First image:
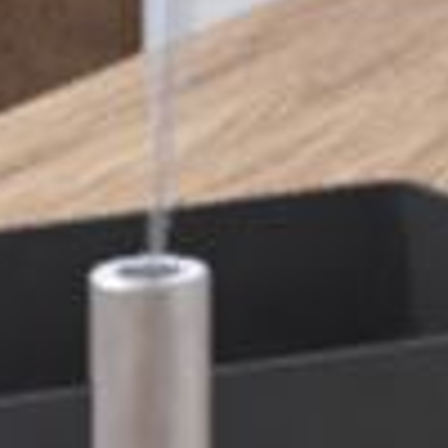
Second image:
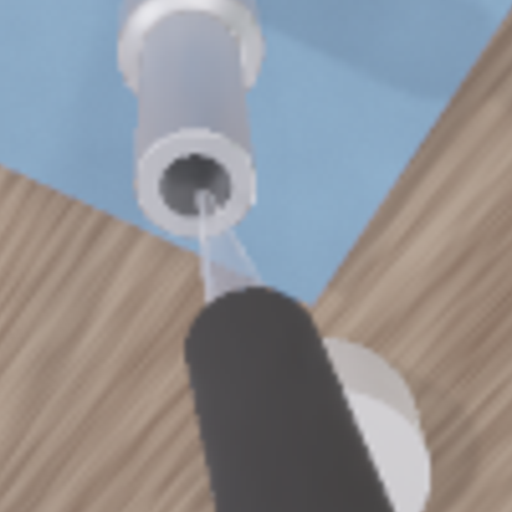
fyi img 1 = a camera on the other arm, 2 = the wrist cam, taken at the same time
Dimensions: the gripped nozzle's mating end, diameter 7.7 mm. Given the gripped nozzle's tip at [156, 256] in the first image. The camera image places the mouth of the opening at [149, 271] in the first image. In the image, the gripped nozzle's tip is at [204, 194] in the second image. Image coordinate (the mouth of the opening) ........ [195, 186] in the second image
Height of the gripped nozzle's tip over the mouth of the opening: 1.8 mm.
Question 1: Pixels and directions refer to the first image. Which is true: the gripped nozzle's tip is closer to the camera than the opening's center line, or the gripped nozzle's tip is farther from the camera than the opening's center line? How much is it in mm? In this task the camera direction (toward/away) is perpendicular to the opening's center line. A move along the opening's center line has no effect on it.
Farther, 0.1 mm
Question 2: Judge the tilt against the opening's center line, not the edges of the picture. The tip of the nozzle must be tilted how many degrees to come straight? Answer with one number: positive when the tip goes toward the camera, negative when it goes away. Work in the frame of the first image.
-8.5°
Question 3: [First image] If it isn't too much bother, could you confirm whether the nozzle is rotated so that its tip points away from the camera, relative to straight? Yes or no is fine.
No
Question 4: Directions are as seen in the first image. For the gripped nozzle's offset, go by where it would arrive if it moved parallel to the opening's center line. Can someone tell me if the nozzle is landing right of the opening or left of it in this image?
It's landing right of it.
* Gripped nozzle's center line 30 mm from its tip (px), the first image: [169, 6]
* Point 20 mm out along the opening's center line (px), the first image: [146, 109]
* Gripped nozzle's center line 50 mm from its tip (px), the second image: [272, 413]
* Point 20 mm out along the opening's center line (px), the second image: [198, 276]
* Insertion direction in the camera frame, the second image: [0.08, -0.39, 0.92]
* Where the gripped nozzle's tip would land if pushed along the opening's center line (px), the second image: [203, 186]
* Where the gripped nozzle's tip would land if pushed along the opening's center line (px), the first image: [156, 270]
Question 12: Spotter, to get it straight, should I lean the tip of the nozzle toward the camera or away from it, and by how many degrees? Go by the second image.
Toward the camera, 7.5°
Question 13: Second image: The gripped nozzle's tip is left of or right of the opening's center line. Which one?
Right
